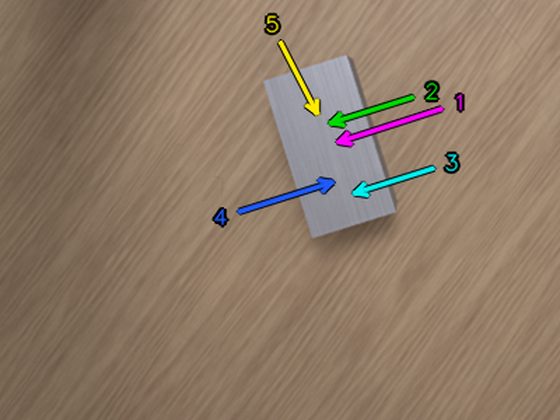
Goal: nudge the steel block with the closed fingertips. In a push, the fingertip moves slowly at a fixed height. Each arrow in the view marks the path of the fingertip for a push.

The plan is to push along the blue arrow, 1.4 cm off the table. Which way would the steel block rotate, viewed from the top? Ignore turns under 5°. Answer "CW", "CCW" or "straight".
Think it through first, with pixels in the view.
The push goes from (239, 211) to (332, 182).
In the view, it goes mostly right.
The center of mass is at (333, 144).
The push's line passes below the center of mass.
Pushing right, below the center of mass, turns it counterclockwise.
Answer: CCW
